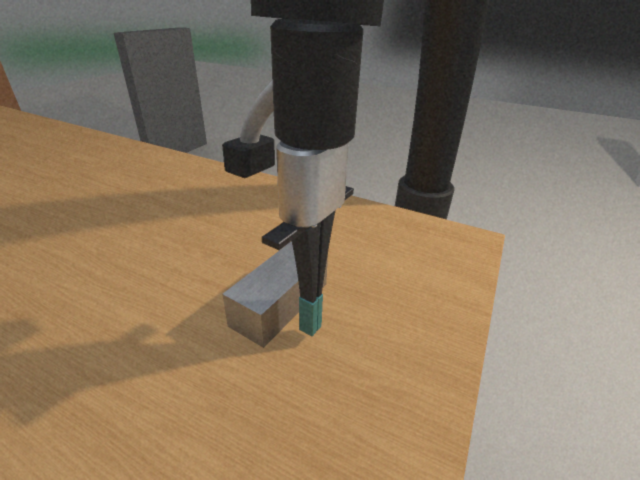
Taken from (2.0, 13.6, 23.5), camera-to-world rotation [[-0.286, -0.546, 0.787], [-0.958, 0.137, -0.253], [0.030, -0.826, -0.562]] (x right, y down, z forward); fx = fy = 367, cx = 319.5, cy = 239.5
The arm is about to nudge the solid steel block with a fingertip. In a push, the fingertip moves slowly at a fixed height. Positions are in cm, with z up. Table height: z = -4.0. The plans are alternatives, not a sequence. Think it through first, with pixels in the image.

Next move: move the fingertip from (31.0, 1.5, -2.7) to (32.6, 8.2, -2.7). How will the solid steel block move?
Center of mass: (279, 288)
Path: (342, 277) to (280, 278)
Looking along the push, its line passes 2.7 cm right of the center of mass.
Pushing on the right turns it counterclockwise.
Answer: It slides, and turns counterclockwise by about 45° (seen from above).

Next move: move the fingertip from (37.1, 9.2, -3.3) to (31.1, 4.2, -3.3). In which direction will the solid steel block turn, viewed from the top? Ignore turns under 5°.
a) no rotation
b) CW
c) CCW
Center of mass: (279, 288)
Path: (264, 259) to (319, 284)
Looking along the push, its line passes 4.3 cm left of the center of mass.
Pushing on the left turns it clockwise.
Answer: b

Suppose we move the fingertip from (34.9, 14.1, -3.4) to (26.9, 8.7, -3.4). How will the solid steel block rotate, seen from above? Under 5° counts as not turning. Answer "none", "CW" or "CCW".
Center of mass: (279, 288)
Path: (224, 278) to (287, 320)
Looking along the push, its line passes 1.6 cm right of the center of mass.
Pushing on the right turns it counterclockwise.
Answer: CCW
